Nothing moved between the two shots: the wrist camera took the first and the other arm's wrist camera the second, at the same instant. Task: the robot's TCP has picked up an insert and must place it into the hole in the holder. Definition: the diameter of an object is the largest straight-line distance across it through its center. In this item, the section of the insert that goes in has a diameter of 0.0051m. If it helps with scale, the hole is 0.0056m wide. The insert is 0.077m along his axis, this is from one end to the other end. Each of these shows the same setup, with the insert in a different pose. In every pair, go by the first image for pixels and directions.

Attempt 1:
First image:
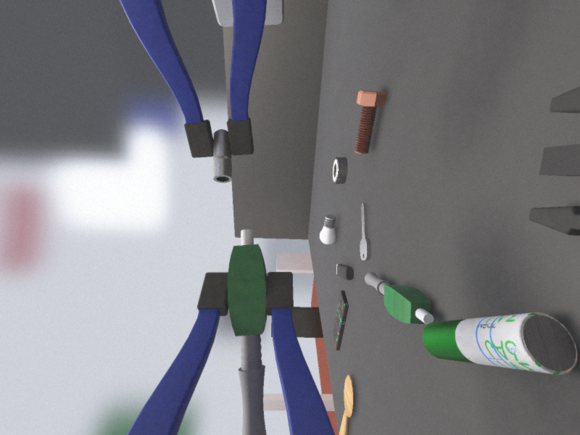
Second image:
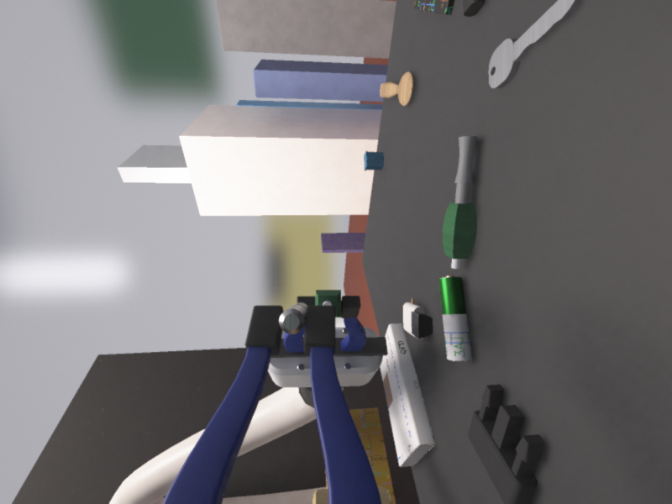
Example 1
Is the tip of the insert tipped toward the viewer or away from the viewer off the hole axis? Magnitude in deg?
0°

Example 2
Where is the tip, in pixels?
(247, 230)

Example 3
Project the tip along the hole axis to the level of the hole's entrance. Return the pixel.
(245, 177)

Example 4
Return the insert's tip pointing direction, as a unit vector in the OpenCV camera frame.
[-0.08, -0.96, 0.28]

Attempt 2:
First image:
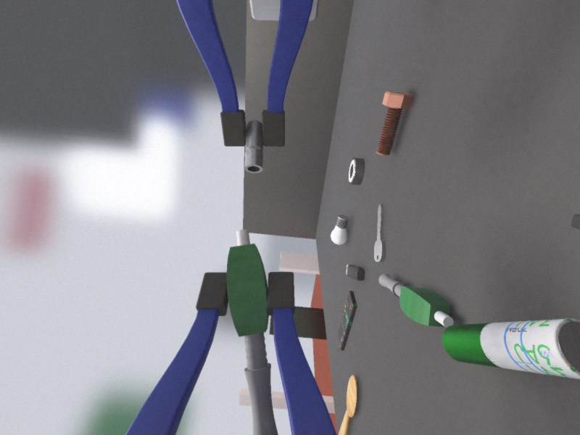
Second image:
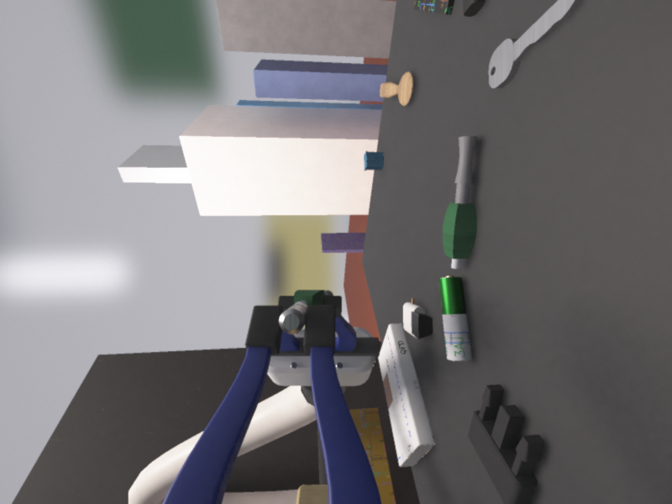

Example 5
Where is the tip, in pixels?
(242, 231)

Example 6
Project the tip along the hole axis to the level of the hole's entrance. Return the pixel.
(245, 168)

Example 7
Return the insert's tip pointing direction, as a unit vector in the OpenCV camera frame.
[-0.16, -0.95, 0.28]

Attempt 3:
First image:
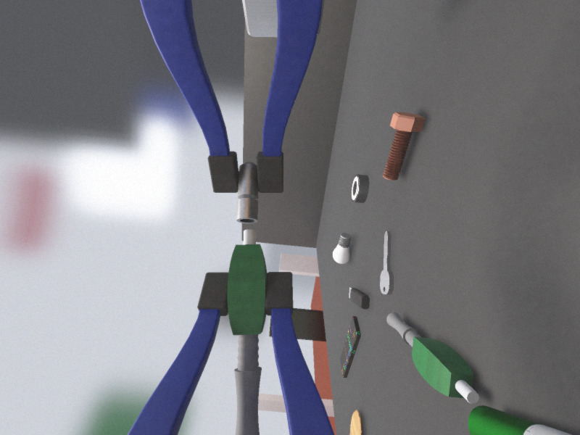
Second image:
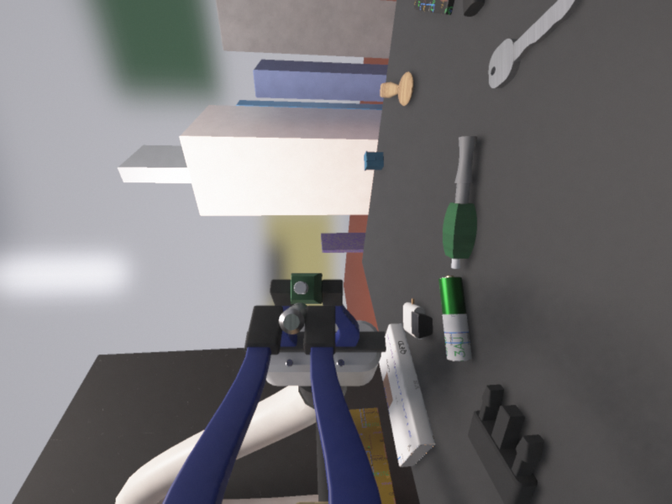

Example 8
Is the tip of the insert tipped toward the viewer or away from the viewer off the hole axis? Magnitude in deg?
away, 3°

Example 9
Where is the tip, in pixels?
(249, 231)

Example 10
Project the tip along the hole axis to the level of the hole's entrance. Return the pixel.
(249, 227)

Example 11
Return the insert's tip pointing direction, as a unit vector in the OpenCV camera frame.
[-0.04, -0.94, 0.33]

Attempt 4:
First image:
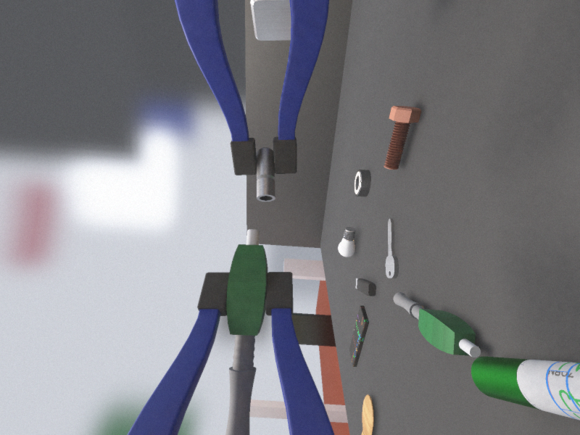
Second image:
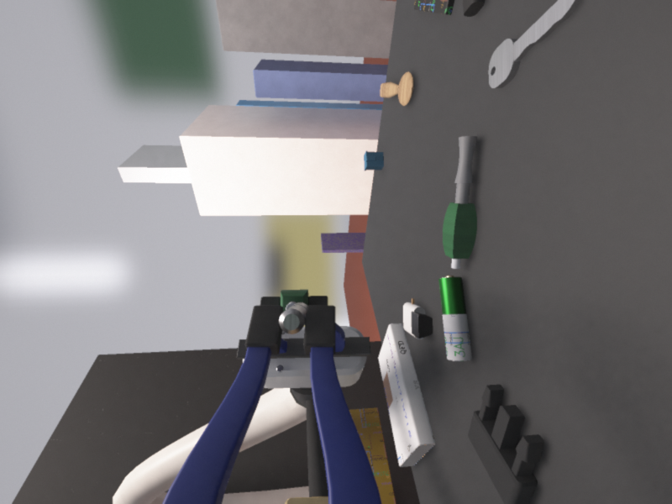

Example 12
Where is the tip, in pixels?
(253, 230)

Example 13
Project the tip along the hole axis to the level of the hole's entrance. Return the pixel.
(253, 198)

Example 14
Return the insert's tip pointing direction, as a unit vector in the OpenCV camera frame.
[0.03, -0.95, 0.31]

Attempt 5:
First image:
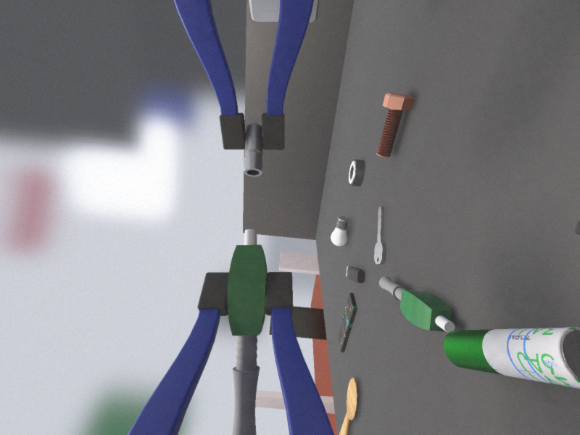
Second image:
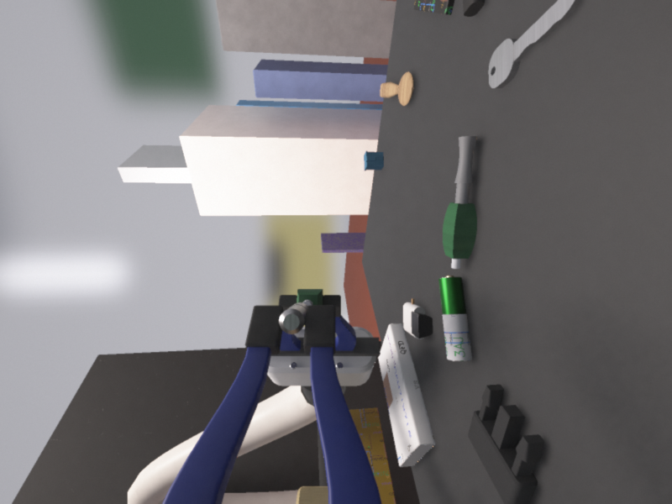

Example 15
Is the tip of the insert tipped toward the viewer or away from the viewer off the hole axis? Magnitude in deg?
0°

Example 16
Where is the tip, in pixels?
(251, 230)

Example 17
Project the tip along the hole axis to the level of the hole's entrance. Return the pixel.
(253, 172)

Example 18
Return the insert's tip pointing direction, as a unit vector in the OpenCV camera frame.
[-0.01, -0.96, 0.28]
